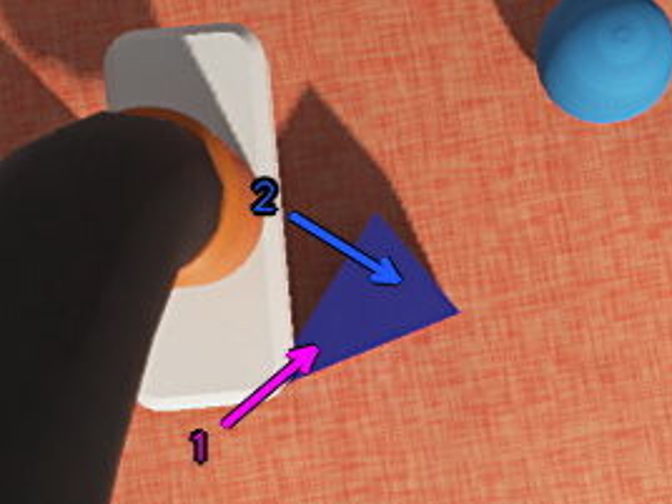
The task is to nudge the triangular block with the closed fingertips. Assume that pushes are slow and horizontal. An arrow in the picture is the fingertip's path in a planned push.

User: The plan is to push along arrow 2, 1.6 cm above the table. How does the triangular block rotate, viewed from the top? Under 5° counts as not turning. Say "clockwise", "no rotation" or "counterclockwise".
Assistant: clockwise
